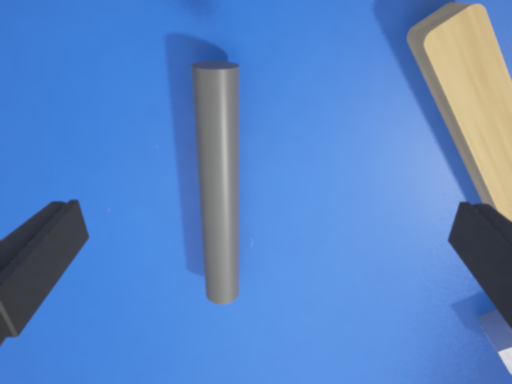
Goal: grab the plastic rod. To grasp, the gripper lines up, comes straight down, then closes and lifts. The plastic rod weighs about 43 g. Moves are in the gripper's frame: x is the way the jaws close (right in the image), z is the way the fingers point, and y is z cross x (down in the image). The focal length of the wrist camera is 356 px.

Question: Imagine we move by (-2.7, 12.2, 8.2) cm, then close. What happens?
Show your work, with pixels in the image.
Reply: Open fingertips: (145, 304) and (303, 306)
Their height above the table: 0.9 cm
Way in: clear.
Between the pads: nothing. They close 0.7 cm to the side of it.
Answer: The fingers miss it, and close on air.
